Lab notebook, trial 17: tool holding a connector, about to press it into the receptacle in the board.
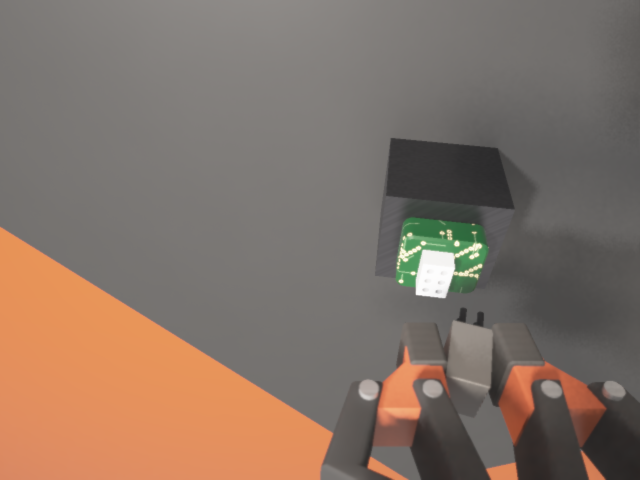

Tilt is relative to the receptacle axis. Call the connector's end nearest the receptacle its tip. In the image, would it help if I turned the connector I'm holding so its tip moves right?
No
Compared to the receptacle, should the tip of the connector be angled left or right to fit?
Left.
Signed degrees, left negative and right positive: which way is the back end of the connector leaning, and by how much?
-8.8°
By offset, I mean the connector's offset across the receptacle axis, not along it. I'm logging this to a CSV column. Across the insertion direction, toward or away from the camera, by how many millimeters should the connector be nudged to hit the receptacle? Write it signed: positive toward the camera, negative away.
-12
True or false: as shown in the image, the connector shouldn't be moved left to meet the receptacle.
False
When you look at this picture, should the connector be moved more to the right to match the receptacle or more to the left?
left
